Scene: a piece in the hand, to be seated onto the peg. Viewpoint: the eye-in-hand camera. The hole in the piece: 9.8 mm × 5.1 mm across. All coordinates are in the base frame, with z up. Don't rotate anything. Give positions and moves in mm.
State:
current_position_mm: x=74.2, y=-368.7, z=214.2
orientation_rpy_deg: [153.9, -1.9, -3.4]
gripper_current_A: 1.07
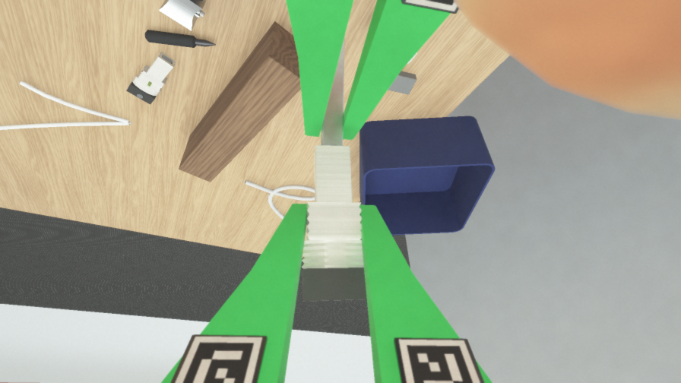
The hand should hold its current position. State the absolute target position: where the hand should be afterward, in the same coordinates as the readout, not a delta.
x=74.2, y=-368.7, z=214.2
